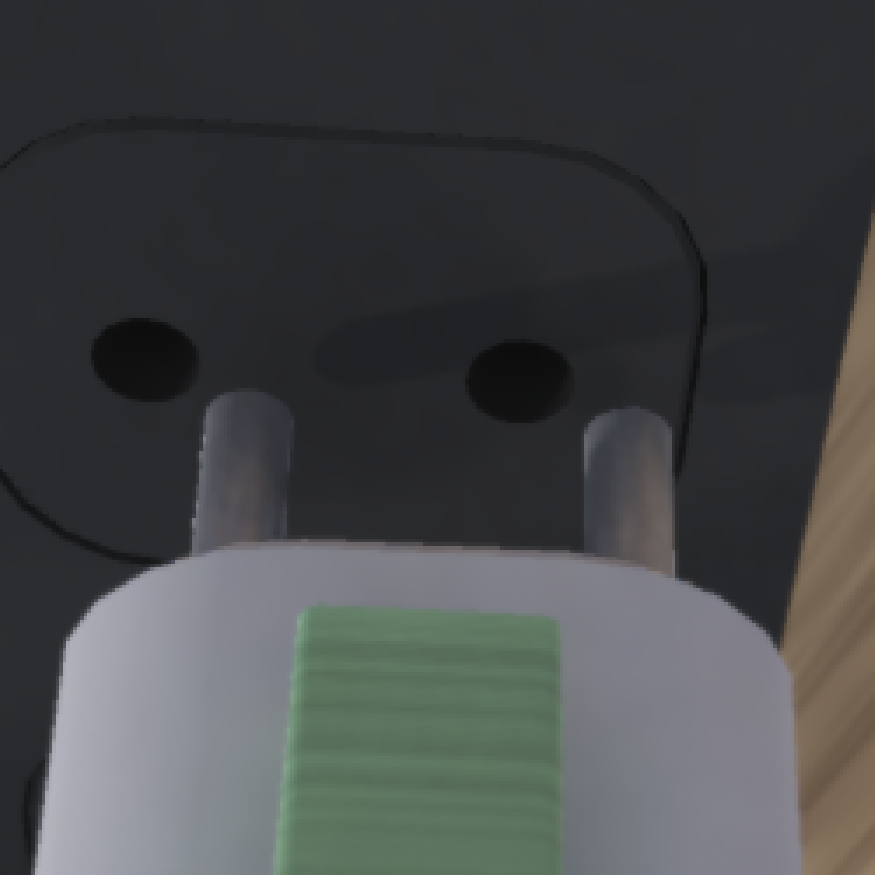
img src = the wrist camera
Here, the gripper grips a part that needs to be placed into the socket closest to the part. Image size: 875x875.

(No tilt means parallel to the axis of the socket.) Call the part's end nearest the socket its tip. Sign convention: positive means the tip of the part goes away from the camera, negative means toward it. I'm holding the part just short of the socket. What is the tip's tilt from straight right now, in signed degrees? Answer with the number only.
-7
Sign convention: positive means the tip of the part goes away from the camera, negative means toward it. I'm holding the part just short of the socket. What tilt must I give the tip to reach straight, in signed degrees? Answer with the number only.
7
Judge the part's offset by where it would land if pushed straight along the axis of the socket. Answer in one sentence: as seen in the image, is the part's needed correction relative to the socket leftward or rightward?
Its needed correction is leftward.
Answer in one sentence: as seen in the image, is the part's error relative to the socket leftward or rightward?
Its error is rightward.
